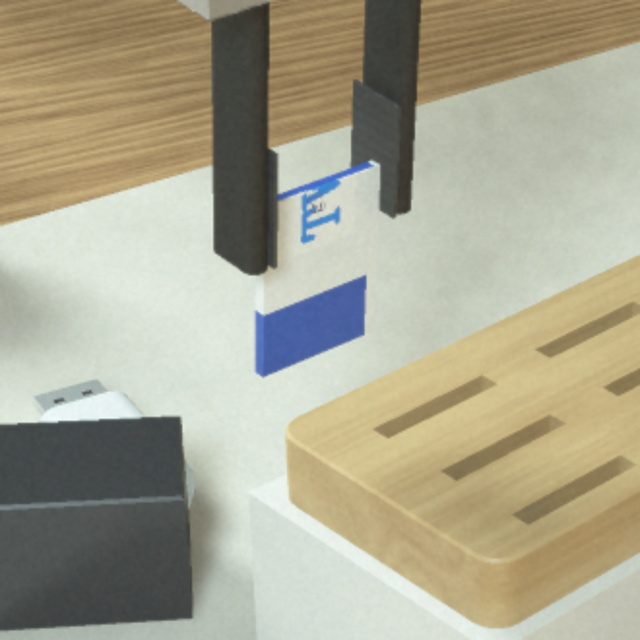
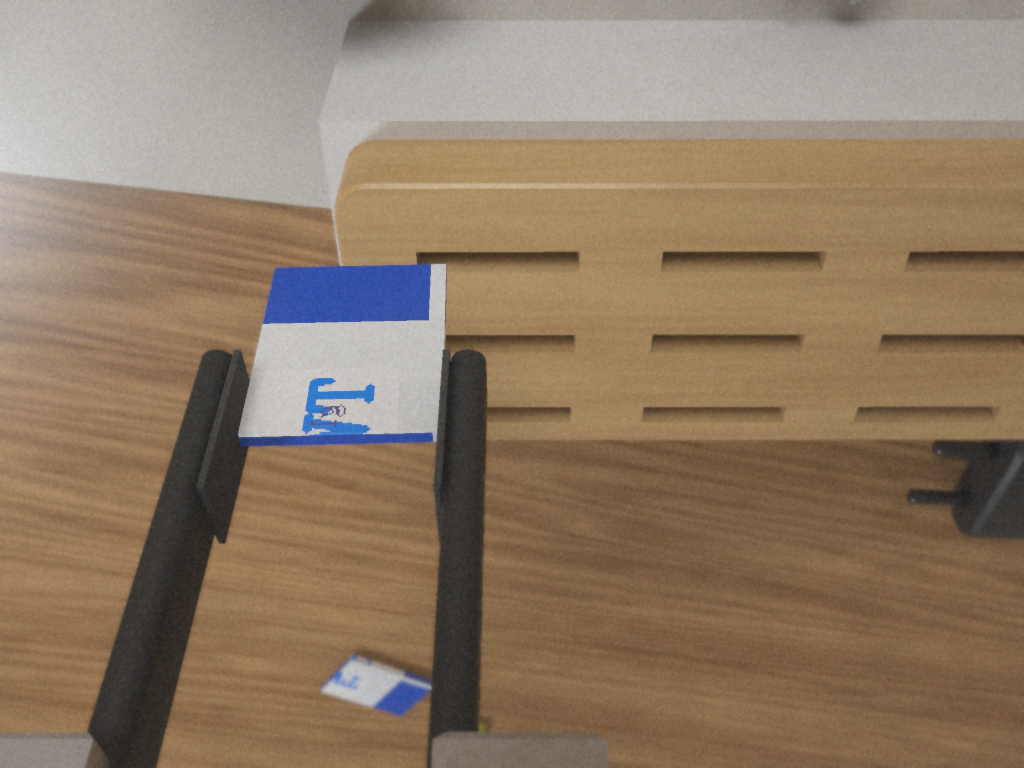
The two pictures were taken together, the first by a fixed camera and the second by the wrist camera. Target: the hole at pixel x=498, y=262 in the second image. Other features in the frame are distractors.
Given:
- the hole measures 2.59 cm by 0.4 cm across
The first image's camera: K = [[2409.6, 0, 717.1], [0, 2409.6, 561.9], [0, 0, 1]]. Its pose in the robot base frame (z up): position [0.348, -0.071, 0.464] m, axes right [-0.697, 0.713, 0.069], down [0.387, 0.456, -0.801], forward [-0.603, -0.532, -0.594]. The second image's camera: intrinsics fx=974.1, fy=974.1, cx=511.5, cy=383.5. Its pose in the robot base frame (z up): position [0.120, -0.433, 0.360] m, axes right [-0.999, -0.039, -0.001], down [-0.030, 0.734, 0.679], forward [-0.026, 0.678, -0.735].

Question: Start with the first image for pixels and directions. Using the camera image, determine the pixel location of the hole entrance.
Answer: [436, 406]
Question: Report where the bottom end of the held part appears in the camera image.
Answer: [315, 352]
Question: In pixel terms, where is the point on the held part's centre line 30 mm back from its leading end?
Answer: [319, 193]
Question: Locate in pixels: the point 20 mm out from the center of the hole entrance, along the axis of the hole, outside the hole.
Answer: [436, 307]
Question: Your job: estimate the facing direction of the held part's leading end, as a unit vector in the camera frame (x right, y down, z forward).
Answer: [-0.12, 0.80, 0.59]
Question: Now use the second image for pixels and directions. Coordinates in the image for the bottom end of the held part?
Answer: [361, 270]
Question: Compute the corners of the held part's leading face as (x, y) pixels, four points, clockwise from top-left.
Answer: [275, 266], [446, 263], [446, 274], [278, 278]
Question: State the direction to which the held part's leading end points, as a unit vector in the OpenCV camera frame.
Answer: [-0.03, -0.71, 0.71]
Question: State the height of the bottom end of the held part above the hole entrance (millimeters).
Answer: 14.7 mm
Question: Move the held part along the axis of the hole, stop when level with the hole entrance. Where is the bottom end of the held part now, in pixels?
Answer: [372, 213]
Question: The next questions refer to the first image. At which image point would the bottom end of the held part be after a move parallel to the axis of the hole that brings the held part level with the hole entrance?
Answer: [317, 425]
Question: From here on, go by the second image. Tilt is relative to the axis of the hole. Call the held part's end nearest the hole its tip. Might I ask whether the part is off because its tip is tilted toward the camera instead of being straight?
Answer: Yes
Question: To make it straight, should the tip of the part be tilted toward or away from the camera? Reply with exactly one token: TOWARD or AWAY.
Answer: AWAY
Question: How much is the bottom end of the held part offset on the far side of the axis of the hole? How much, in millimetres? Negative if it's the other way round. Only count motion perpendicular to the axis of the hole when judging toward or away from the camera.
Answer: -6.3
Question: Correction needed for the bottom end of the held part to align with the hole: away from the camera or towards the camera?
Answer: Away
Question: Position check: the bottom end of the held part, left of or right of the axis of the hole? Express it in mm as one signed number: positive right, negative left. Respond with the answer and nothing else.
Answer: -20.1
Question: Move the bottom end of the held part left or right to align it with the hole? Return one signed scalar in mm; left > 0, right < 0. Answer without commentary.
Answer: -20.1
